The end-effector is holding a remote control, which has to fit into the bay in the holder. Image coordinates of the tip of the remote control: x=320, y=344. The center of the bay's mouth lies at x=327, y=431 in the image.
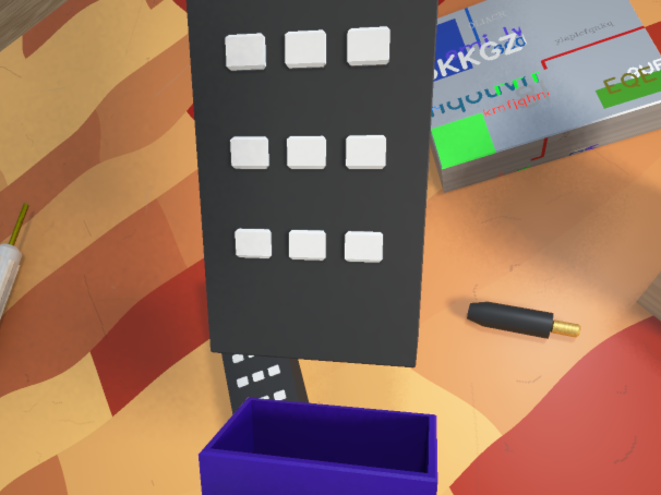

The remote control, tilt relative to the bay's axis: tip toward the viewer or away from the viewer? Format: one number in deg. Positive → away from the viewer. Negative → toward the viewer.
-1

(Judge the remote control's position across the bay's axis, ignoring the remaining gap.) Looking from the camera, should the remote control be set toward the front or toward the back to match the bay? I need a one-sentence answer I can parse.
It should be set toward the front.

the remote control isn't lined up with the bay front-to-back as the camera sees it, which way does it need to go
forward, toward the camera

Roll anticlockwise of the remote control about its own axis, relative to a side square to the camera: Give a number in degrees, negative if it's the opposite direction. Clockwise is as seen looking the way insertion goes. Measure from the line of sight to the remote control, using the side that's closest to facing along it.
-13

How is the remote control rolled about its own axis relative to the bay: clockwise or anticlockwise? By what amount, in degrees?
0°
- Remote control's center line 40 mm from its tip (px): x=320, y=73
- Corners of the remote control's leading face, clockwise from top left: x=210, y=353, x=247, y=326, x=418, y=337, x=415, y=368
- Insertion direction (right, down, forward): [-0.01, 0.96, 0.29]
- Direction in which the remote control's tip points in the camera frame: [-0.01, 0.96, 0.28]
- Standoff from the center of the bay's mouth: 15.4 mm
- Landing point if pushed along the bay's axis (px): x=320, y=429
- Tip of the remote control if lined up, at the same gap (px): x=327, y=346
